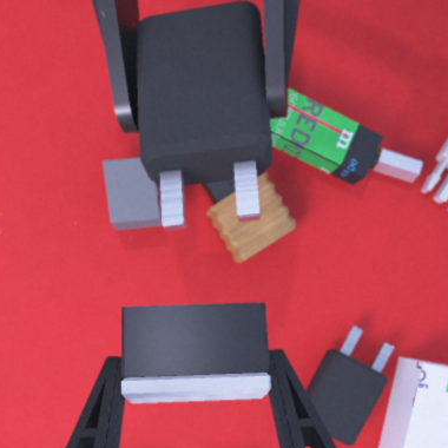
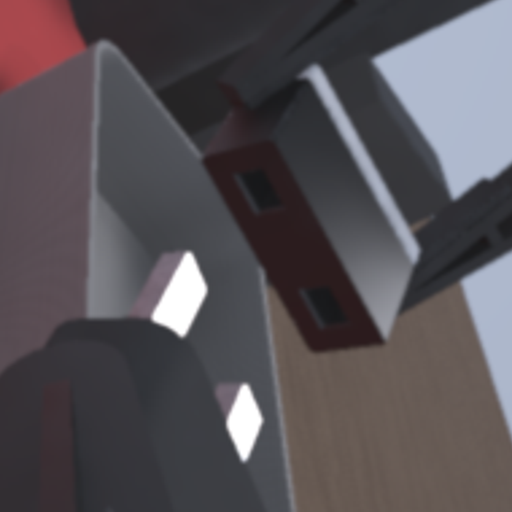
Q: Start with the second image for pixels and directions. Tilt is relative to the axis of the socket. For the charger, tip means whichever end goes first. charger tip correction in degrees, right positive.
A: 2

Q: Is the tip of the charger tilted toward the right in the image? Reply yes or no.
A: no

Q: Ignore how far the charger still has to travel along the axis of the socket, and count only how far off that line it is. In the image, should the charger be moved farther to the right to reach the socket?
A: Yes

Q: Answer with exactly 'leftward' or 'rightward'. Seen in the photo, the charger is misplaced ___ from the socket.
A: leftward

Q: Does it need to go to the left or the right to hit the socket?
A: right

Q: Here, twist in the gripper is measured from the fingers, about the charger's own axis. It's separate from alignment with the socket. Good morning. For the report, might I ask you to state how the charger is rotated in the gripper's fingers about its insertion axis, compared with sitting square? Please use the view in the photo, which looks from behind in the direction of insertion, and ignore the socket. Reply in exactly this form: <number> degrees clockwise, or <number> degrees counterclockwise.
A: 6 degrees counterclockwise

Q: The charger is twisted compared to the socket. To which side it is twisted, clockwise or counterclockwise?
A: Clockwise

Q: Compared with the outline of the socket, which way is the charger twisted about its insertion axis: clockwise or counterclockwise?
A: It's twisted clockwise.

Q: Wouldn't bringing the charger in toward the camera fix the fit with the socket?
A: No

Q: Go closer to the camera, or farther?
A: Farther.

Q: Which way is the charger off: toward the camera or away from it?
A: Toward the camera, 3.7 mm.
